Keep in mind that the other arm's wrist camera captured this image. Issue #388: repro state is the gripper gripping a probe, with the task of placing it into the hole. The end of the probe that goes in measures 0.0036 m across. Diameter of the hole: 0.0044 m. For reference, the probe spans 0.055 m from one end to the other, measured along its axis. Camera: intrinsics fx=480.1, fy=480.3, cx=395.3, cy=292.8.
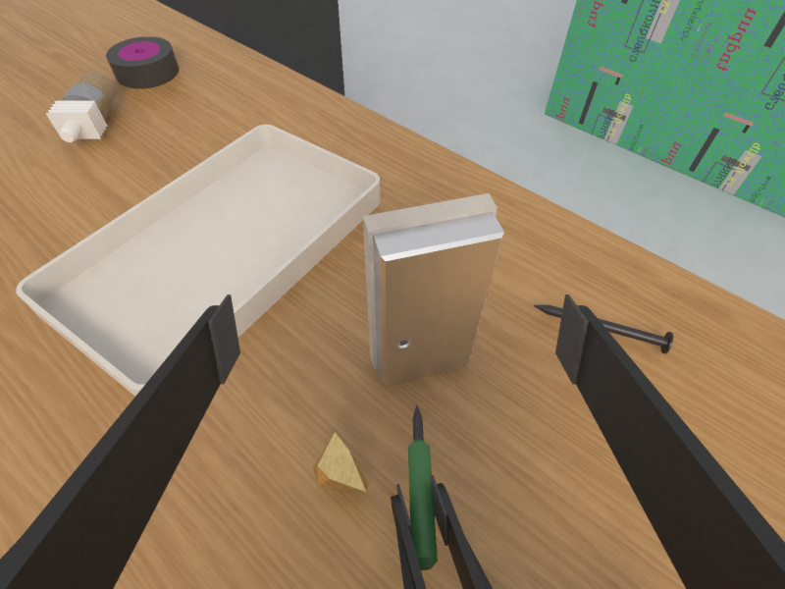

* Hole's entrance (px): (404, 344)
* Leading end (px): (416, 405)
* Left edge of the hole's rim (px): (399, 345)
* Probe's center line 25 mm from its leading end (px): (420, 470)
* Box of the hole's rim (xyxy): [399, 340, 409, 347]
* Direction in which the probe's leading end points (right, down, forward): [-0.01, -0.72, 0.70]
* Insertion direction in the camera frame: [-0.27, -0.76, 0.59]
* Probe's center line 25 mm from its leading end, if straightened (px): (438, 471)
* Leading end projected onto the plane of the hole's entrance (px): (396, 344)
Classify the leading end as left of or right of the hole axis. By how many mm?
2.9 mm left
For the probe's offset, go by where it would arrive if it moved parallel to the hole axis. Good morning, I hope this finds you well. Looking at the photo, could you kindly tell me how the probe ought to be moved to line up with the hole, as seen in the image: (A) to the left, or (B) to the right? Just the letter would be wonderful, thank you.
B
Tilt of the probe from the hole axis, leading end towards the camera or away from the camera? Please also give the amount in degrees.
9 degrees away
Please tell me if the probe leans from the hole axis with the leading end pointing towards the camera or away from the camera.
Away
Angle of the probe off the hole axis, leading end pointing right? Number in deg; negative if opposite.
14
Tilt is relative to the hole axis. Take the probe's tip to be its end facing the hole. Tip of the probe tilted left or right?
Right
